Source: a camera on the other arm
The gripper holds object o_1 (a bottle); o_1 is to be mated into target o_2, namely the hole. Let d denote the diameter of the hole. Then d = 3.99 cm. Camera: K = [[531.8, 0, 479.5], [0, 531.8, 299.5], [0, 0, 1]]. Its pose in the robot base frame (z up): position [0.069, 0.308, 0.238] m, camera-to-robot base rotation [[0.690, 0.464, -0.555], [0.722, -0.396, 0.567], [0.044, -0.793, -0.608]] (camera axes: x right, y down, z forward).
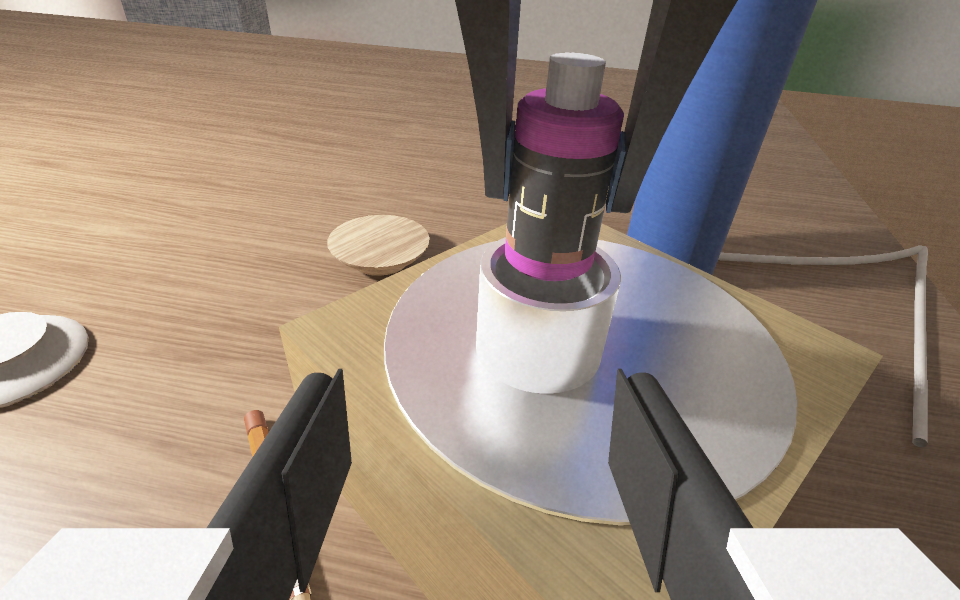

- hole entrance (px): [550, 266]
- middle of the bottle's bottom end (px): [548, 258]
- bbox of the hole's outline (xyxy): [496, 238, 605, 299]
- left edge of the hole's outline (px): [496, 259]
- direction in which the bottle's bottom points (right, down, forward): [-0.05, 0.79, 0.61]
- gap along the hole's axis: 1 mm
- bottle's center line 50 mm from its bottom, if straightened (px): [567, 124]
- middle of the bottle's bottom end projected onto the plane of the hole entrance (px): [547, 261]
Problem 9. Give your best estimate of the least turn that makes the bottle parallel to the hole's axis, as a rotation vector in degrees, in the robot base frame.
[0, 0, 0]
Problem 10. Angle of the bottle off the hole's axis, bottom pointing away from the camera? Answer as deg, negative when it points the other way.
0
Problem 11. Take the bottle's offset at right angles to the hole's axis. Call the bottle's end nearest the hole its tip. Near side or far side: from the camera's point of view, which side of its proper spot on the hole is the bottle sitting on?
Far side
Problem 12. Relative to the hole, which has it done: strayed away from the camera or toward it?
away
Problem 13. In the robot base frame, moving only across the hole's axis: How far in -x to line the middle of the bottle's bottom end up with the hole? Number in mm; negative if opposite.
-3
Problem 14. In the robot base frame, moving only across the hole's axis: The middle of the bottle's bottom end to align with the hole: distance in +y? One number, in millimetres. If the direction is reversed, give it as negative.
-2
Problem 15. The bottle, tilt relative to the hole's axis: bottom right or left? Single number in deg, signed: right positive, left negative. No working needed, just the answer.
0
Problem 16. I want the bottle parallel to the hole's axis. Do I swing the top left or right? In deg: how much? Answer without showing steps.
0 degrees
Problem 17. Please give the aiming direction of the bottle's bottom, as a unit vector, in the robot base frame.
[0.00, 0.00, -1.00]
